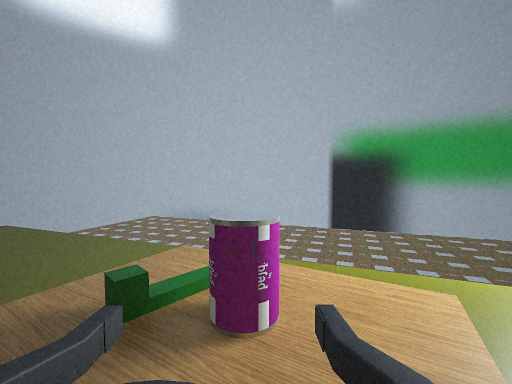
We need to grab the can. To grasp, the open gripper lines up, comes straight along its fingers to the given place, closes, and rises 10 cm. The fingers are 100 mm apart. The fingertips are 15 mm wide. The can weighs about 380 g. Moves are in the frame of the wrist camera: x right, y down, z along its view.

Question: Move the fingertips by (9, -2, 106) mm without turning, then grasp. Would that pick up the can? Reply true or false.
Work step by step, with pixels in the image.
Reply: Open fingertips: (193, 258) and (296, 258)
Their height above the table: 71 mm
Way in: clear.
The fingers overlap it by 13 mm from their tips.
They meet a corner or a slope.
That's too steep for friction to hold.
Answer: false

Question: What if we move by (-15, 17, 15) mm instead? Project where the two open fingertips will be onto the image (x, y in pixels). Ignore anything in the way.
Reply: (111, 334) and (283, 333)

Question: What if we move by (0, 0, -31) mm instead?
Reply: (77, 362) and (334, 360)

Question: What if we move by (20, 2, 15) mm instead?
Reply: (171, 308) and (342, 307)
